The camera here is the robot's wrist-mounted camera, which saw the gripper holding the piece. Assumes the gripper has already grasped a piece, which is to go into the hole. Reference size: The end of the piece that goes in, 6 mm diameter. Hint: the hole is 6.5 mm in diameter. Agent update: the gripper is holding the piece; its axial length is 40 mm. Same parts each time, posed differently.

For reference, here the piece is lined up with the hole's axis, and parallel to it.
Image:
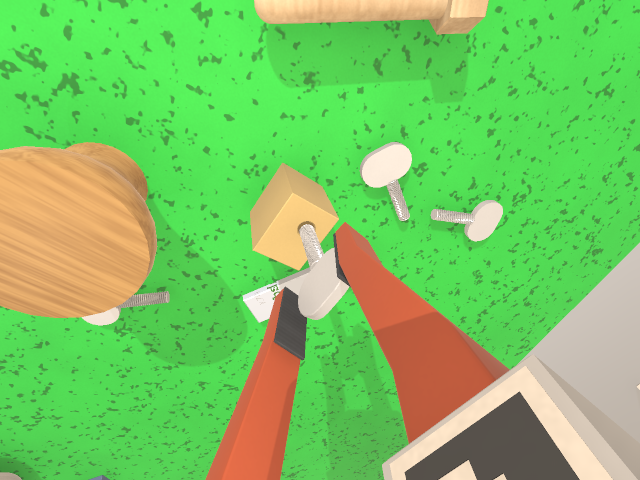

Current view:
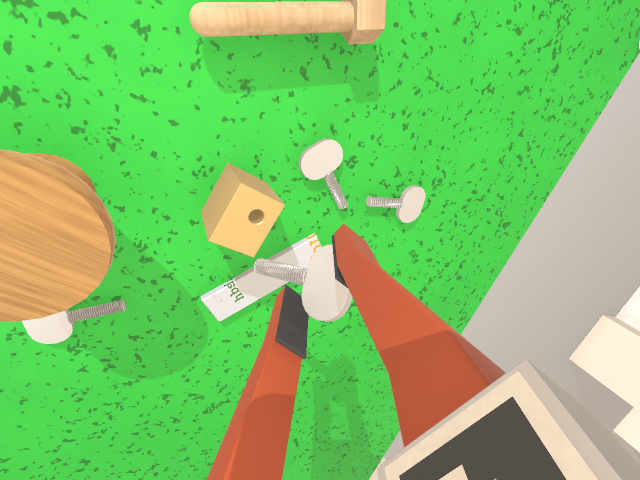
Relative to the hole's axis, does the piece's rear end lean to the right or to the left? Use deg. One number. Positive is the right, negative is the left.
33

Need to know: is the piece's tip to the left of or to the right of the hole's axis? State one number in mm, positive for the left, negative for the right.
8.1

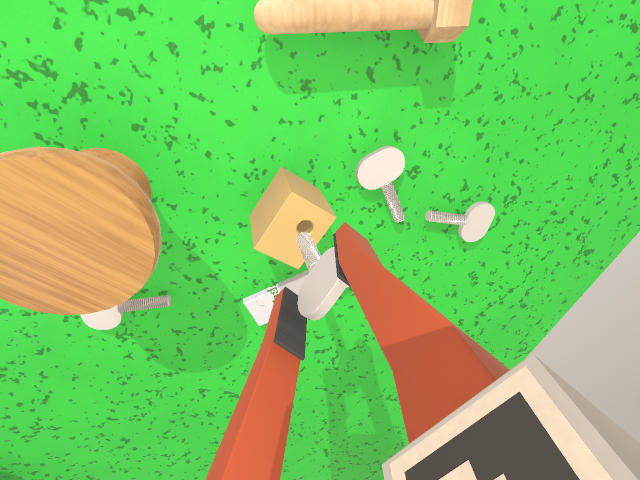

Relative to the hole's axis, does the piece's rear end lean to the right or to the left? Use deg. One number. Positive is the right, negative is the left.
2

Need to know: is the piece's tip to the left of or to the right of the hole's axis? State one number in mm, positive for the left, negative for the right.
2.1
